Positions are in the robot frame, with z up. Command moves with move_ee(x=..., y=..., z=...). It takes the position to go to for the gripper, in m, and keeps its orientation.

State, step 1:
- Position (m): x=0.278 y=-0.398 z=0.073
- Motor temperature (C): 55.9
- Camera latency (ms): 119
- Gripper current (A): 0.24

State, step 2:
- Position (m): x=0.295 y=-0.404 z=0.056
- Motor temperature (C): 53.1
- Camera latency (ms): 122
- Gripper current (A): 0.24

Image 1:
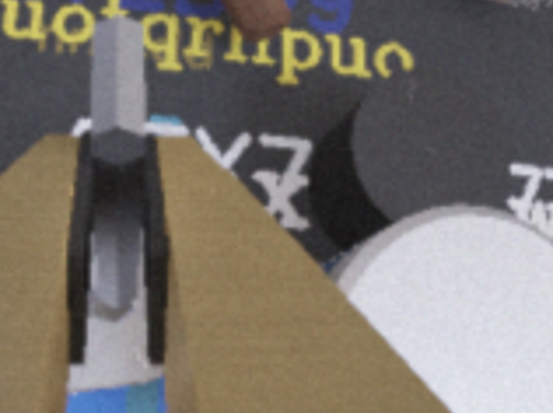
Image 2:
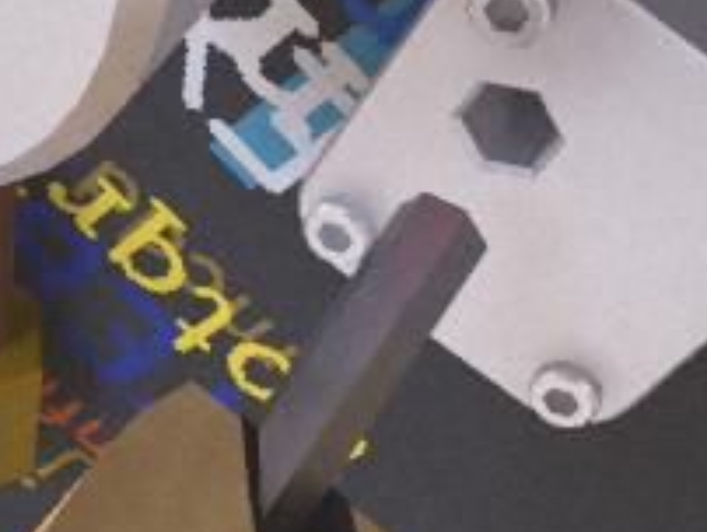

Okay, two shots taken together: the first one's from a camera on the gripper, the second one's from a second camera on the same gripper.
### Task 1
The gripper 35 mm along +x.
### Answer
move_ee(x=0.330, y=-0.404, z=0.056)
